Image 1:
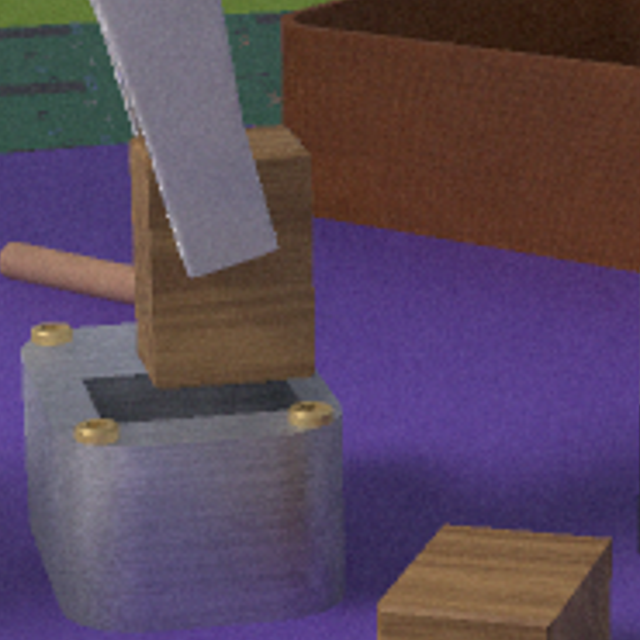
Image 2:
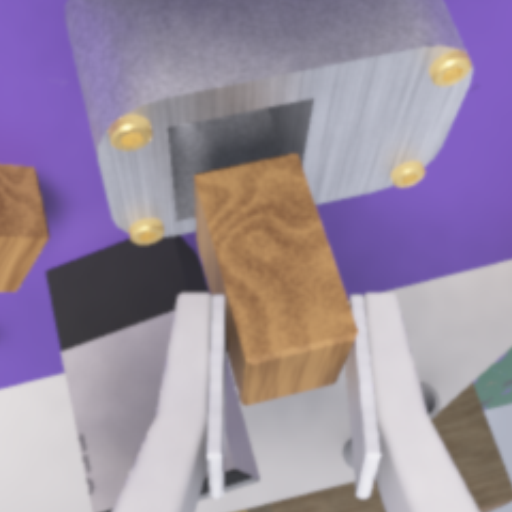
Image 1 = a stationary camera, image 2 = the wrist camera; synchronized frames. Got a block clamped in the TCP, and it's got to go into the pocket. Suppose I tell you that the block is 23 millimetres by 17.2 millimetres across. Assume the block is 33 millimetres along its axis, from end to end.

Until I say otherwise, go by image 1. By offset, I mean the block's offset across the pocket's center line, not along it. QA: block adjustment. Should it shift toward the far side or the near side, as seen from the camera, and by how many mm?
Near side, 1 mm
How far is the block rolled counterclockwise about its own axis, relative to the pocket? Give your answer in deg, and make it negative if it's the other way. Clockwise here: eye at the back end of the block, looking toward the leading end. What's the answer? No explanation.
0.0
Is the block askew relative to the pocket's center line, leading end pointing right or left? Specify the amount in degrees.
0.0 degrees
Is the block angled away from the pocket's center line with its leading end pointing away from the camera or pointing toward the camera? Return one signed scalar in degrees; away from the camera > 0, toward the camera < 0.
0.0
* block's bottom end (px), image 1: (225, 368)
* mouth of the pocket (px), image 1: (191, 393)
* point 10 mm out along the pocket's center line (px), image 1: (189, 326)
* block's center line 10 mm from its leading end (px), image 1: (223, 301)
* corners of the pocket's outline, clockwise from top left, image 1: (81, 378), (275, 363), (305, 408), (103, 424)
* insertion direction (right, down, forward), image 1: [0.06, 0.94, 0.34]
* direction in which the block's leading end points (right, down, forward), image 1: [0.06, 0.94, 0.34]
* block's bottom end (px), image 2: (242, 197)
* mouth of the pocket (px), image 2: (239, 165)
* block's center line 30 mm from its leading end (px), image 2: (291, 356)
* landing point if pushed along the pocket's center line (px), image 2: (237, 181)
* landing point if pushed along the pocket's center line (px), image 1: (225, 391)
